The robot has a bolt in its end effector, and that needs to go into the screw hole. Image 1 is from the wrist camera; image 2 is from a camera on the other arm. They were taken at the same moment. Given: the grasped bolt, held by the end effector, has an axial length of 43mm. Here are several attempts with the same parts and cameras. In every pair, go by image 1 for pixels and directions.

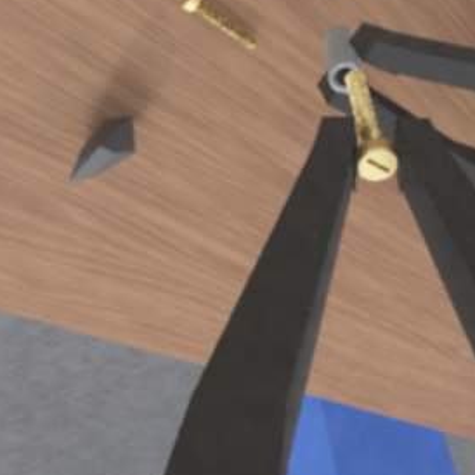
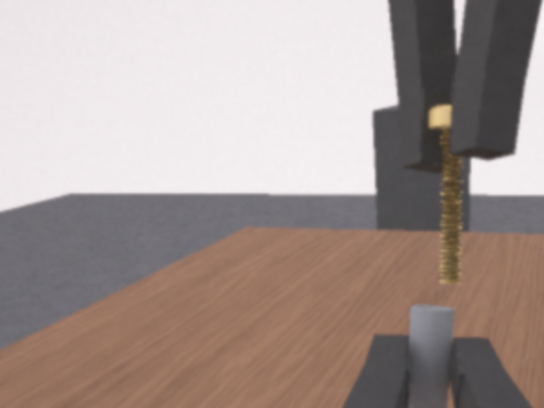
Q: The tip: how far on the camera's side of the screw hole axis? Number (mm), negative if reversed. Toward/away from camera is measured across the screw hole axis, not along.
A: +3.0
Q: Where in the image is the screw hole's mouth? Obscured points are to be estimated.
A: [345, 77]
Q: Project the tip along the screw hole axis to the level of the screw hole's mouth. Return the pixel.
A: [352, 68]

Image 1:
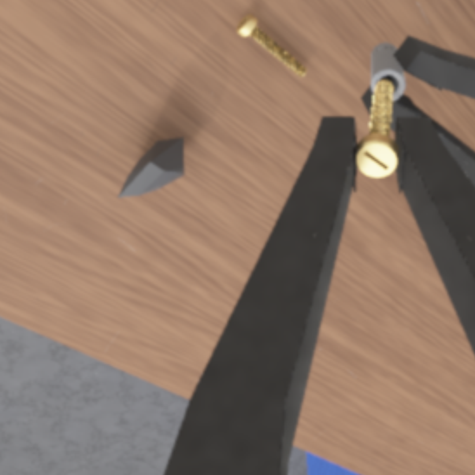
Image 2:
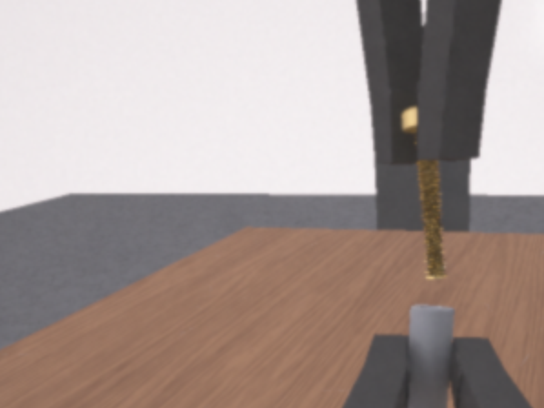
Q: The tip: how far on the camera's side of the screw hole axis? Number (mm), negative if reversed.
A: +2.0
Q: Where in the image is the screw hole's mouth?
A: [388, 85]
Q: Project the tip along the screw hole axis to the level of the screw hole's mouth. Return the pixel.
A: [383, 80]

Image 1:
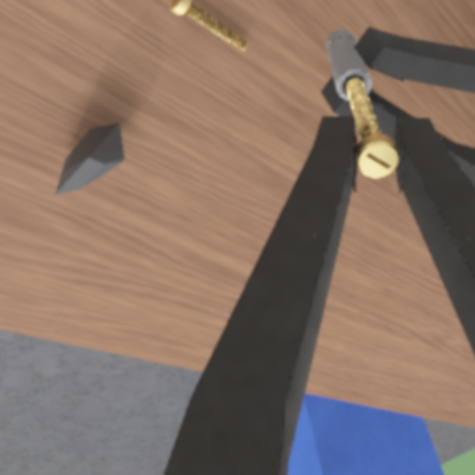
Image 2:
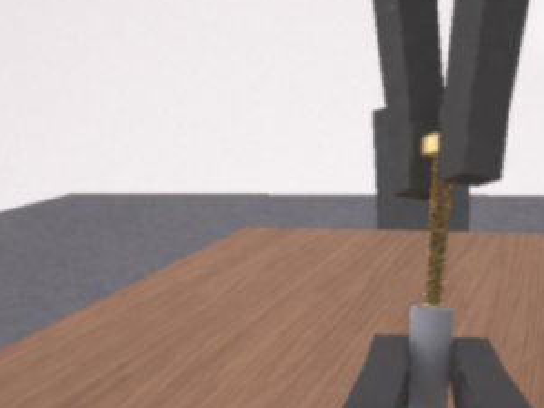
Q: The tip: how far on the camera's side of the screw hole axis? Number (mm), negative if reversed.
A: -0.1
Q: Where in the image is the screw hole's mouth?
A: [354, 85]
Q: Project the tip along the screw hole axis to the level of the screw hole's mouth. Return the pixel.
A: [354, 85]

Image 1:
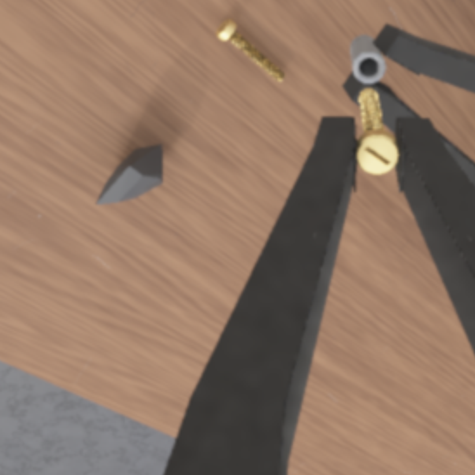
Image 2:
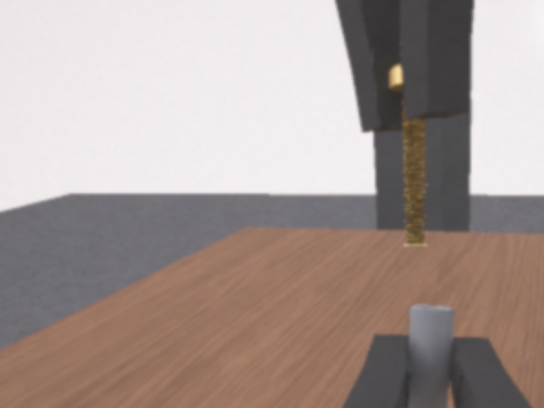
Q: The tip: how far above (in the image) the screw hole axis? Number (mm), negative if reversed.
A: -6.2
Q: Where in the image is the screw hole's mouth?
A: [369, 67]
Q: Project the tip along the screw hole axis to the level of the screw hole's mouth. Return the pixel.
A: [365, 84]

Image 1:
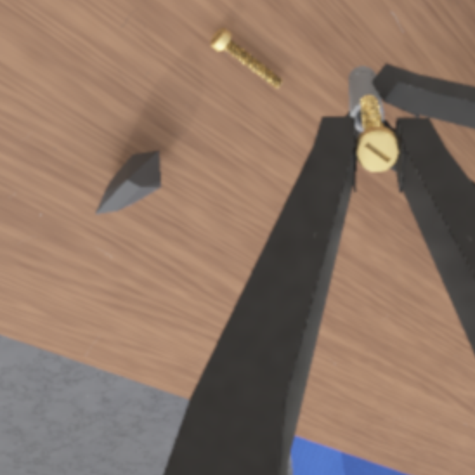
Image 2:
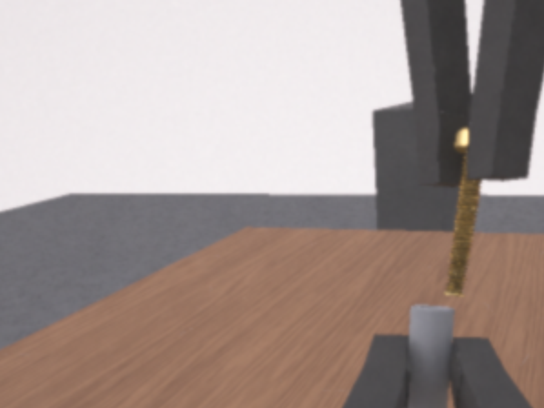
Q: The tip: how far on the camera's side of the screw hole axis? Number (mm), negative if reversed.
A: +6.7
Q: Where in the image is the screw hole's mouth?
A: [367, 117]
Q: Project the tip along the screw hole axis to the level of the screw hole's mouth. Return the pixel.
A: [368, 99]
